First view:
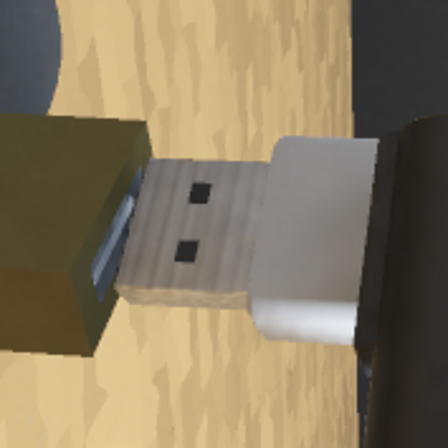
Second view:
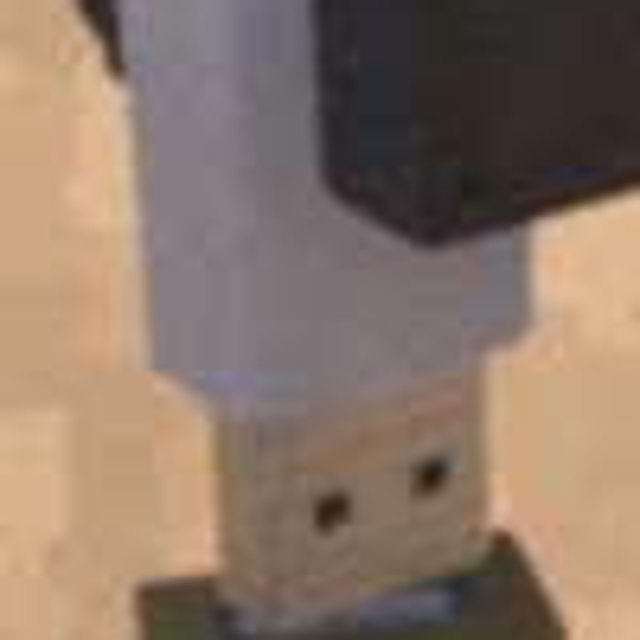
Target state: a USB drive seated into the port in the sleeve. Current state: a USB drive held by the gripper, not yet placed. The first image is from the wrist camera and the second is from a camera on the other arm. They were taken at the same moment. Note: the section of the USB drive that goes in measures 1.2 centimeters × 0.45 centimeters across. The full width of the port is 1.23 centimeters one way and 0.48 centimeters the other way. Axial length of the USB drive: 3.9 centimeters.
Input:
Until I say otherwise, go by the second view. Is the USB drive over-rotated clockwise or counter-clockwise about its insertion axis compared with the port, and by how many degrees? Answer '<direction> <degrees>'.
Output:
counter-clockwise 21
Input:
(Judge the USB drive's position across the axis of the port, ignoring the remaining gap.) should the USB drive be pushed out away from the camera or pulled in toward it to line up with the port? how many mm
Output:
pushed out away from the camera, 0.8 mm
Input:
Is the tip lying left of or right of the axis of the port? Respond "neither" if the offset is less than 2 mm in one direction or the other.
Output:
neither
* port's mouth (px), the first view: [121, 232]
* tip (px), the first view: [137, 229]
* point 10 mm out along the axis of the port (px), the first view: [230, 239]
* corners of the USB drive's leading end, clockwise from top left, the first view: [146, 156], [160, 177], [127, 305], [111, 287]
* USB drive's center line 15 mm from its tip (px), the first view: [303, 235]
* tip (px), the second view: [359, 580]
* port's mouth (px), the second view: [349, 605]
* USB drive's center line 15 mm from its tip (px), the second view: [344, 293]
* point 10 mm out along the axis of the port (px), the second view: [339, 416]
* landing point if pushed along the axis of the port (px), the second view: [360, 612]
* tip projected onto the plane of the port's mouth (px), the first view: [118, 228]
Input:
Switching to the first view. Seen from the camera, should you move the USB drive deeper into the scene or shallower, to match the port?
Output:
Deeper
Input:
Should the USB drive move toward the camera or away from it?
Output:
away
